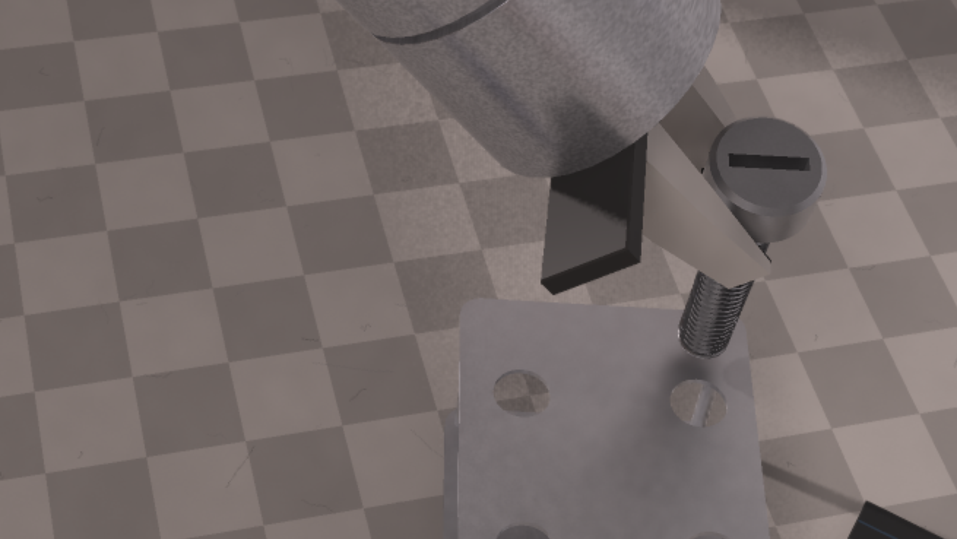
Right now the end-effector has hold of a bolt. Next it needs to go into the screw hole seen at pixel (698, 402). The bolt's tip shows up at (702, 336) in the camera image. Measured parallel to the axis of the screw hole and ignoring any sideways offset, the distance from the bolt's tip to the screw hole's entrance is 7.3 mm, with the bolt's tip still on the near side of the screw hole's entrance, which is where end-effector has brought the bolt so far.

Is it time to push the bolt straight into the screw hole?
No. Tilt the bolt's back end 2° to the left and 10° further from the camera, pivoting on its tip. Move the bolt 4 mm to the right and 19 mm nearer to the camera. Then push it straight in.
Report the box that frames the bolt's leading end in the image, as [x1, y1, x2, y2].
[678, 314, 726, 357]
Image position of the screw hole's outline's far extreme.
(705, 380)
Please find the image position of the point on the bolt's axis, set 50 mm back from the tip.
(734, 253)
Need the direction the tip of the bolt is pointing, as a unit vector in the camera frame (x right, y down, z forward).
[-0.06, 0.53, 0.85]
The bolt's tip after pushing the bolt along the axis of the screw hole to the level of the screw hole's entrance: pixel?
(698, 350)
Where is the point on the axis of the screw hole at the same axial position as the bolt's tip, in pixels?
(703, 388)
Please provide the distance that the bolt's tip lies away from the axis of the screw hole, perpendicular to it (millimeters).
19 mm
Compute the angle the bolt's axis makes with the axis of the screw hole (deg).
10°
